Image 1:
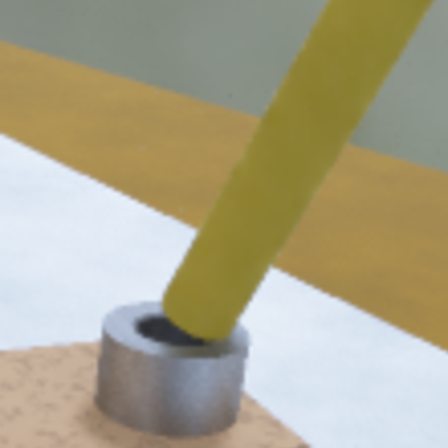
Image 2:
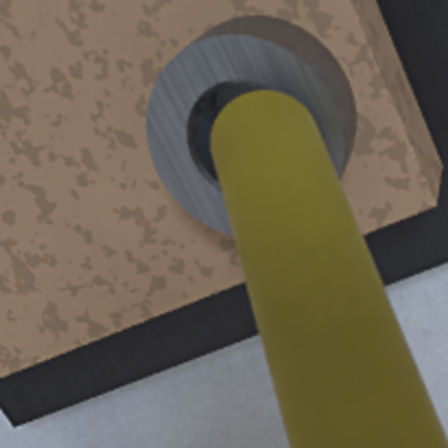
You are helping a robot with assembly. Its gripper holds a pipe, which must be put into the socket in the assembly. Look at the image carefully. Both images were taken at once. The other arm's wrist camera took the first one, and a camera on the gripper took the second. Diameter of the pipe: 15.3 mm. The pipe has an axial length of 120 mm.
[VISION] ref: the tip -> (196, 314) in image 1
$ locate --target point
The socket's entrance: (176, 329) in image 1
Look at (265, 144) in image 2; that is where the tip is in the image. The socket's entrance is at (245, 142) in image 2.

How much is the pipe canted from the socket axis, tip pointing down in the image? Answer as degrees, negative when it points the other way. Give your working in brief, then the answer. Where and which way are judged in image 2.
Tip at (265, 144)
50 mm back along its center line: (337, 354)
If it were straight, that would be at (175, 273)
The difference has a component of 94.5 px down in the image
At about 8.91 px/mm, that's 94.5 / 8.91 = 10.6 mm
Its tail end leans asin(10.6 / 50) = 12° that way, so its tip points up in the image
=> -12
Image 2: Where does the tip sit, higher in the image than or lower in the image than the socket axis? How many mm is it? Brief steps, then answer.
Tip at (265, 144), socket at (245, 142)
Gap along the axis ≈ 3.0 mm
Pushed straight in, it lands at (269, 138)
Its miss has a component of 3.9 px up in the image
Scale that way ≈ 7.21 px/mm
Offset = 3.9 / 7.21 = 0.5 mm
=> higher, 0.5 mm
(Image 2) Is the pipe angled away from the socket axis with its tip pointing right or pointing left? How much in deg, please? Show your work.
Tip at (265, 144)
50 mm back along its center line: (337, 354)
If it were straight, that would be at (175, 273)
The difference has a component of 143.5 px right
At about 9.36 px/mm, that's 143.5 / 9.36 = 15.3 mm
Its tail end leans asin(15.3 / 50) = 18° that way, so its tip points left
=> left, 18 degrees
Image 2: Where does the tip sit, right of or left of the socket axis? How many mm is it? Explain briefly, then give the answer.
Tip at (265, 144), socket at (245, 142)
Gap along the axis ≈ 3.0 mm
Pushed straight in, it lands at (269, 138)
Its miss has a component of 24.3 px right
Scale that way ≈ 6.9 px/mm
Offset = 24.3 / 6.9 = 3.5 mm
=> right, 3.5 mm
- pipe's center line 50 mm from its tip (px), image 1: (324, 95)
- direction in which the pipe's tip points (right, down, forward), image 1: [-0.37, 0.71, 0.59]
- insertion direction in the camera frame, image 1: [-0.07, 0.89, 0.45]
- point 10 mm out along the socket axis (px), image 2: (231, 161)
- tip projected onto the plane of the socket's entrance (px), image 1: (194, 329)
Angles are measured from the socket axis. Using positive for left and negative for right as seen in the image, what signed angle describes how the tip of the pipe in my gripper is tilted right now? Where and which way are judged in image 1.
20°
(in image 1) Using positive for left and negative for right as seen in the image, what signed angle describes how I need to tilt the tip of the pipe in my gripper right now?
-20°
